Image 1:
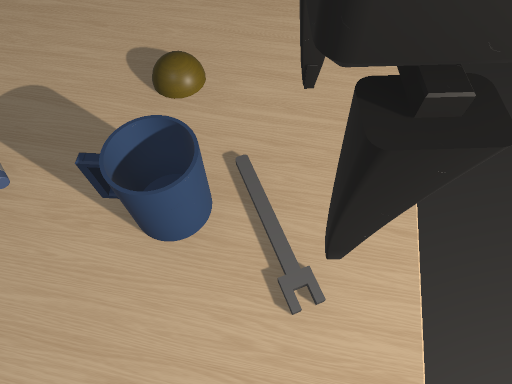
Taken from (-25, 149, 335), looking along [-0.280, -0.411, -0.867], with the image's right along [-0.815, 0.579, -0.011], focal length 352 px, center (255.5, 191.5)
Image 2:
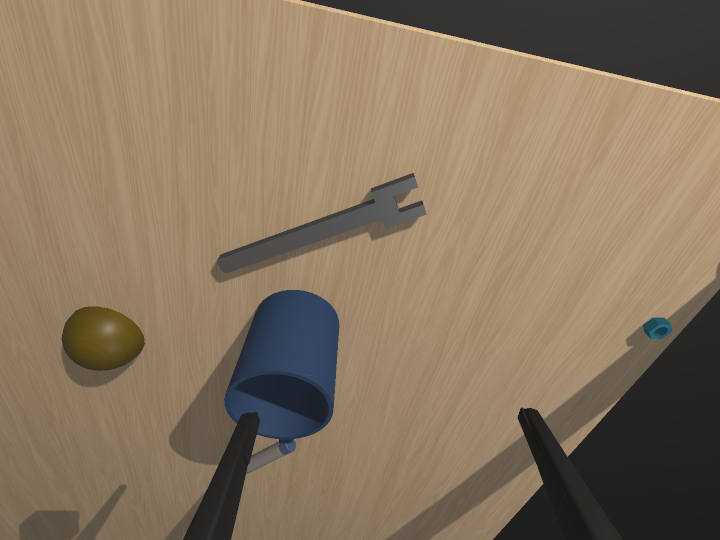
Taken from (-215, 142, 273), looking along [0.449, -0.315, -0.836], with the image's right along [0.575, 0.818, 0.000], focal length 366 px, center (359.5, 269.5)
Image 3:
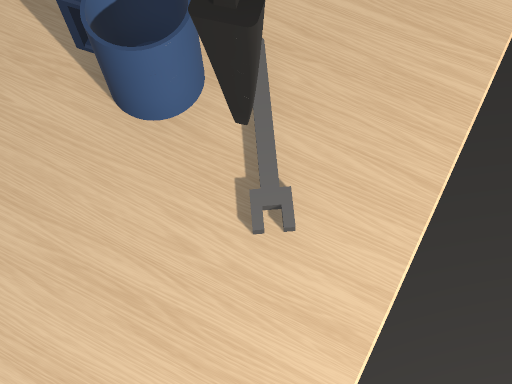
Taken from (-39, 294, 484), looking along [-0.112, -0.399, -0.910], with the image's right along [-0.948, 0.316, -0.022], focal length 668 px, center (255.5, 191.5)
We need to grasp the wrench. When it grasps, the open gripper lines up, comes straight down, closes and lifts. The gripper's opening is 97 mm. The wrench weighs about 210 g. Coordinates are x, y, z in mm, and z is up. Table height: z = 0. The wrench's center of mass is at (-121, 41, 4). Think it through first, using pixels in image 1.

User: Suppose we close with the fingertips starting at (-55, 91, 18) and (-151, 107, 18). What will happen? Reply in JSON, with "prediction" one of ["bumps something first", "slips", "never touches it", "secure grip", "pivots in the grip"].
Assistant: Open fingertips: (249, 307) and (343, 261)
Their height above the table: 18 mm
Way in: clear.
Between the pads: nothing. They close 10 mm short of it.
Answer: {"prediction": "never touches it"}
